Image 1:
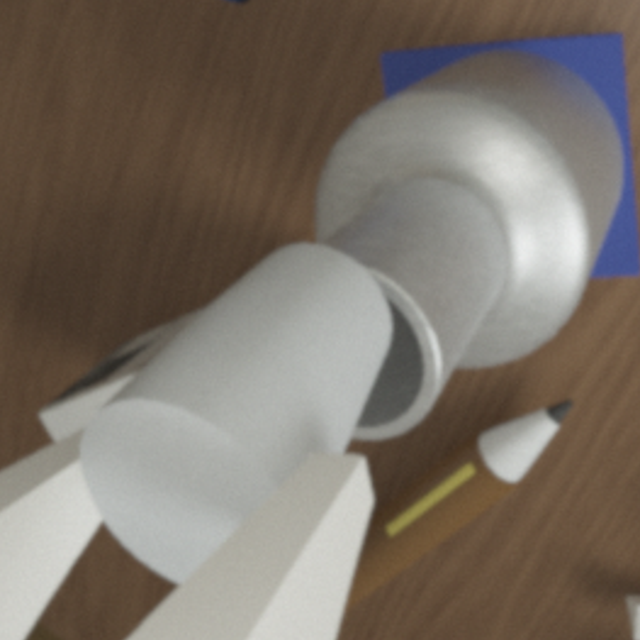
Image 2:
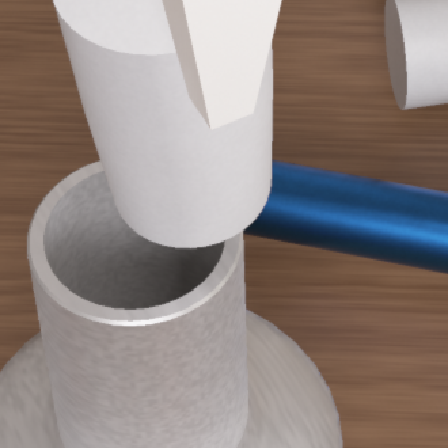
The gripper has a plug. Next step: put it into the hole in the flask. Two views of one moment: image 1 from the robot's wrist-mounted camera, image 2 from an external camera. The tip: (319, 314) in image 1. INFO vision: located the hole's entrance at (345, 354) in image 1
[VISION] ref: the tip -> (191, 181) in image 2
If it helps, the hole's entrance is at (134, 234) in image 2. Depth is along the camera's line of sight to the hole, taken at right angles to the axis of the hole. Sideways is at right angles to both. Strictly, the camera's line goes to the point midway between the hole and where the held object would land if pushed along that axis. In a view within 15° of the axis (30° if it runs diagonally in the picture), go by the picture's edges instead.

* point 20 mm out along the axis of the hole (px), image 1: (289, 423)
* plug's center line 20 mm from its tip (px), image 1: (261, 393)
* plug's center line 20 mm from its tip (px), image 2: (177, 87)
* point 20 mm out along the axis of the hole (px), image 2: (124, 136)
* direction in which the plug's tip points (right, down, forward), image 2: [0.10, 0.62, 0.78]
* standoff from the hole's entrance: 5.9 mm
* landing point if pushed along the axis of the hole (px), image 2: (193, 209)
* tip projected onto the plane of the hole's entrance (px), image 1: (335, 298)

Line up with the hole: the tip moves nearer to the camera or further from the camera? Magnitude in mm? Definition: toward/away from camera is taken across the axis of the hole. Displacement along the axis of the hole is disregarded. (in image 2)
nearer, 3.5 mm

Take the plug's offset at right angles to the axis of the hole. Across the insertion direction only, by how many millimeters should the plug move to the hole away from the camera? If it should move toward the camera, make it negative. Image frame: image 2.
-3.5 mm

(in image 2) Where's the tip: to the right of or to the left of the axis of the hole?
right

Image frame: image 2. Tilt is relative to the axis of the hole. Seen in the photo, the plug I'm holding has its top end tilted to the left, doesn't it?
Yes

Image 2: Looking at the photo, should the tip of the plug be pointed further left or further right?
It should be pointed further left.

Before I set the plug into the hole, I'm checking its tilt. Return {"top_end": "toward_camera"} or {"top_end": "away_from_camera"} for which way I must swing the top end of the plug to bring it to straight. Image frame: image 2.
{"top_end": "away_from_camera"}
